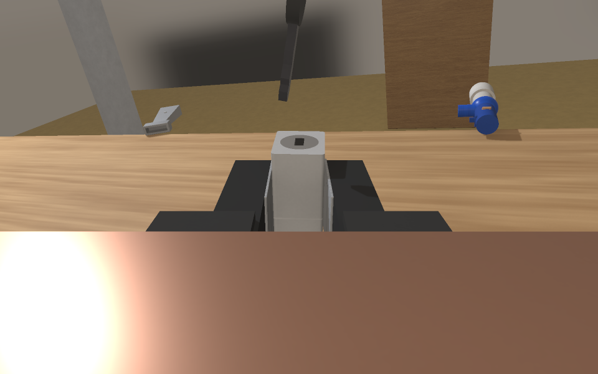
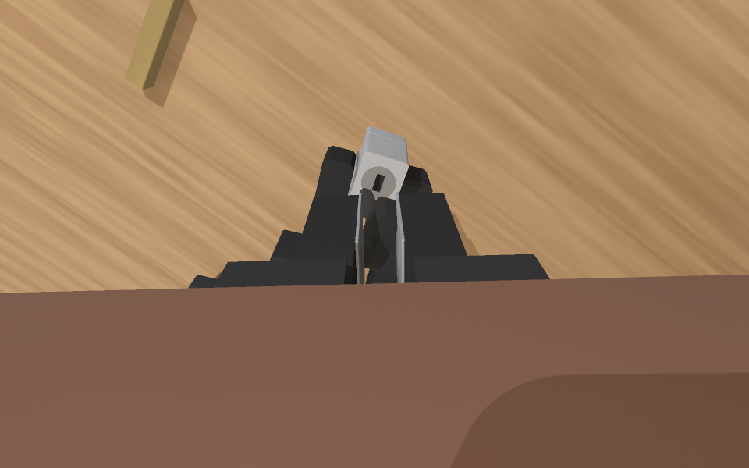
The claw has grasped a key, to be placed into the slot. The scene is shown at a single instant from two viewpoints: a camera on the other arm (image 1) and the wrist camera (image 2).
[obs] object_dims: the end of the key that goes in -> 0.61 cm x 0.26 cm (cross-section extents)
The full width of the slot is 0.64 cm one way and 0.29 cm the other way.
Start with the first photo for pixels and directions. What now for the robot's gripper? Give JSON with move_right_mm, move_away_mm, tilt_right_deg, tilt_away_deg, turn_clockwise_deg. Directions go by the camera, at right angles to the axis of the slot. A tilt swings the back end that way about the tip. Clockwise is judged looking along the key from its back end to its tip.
{"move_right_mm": 4.9, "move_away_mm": -0.2, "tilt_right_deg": -9, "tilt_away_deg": -5, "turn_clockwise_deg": -2}
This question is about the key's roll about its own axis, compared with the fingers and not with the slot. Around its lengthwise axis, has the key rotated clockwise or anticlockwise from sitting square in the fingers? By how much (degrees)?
Clockwise, 21 degrees
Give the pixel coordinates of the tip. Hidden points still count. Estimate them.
x=282, y=100
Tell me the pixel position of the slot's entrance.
x=299, y=141
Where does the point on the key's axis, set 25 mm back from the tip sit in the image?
x=295, y=10
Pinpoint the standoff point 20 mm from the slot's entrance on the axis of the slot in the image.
x=299, y=77
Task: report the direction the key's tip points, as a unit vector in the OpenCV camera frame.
[-0.16, 0.91, 0.38]
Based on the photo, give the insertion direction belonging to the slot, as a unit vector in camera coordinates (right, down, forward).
[0.00, 0.88, 0.47]
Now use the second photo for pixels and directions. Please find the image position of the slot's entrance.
x=378, y=183
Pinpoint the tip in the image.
x=363, y=194
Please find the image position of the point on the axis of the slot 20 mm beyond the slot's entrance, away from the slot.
x=377, y=206
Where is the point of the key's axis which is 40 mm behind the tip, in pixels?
x=384, y=248
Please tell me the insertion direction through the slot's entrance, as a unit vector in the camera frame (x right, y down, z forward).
[0.03, -0.46, 0.89]
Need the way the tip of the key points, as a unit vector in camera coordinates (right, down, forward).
[-0.15, -0.41, 0.90]
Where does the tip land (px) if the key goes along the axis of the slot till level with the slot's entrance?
x=364, y=179
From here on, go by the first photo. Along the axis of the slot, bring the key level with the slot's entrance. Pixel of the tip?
x=283, y=141
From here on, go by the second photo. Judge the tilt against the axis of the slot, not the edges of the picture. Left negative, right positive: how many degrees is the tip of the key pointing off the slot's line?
-10°
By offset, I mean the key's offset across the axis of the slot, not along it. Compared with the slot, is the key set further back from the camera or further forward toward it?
Further forward
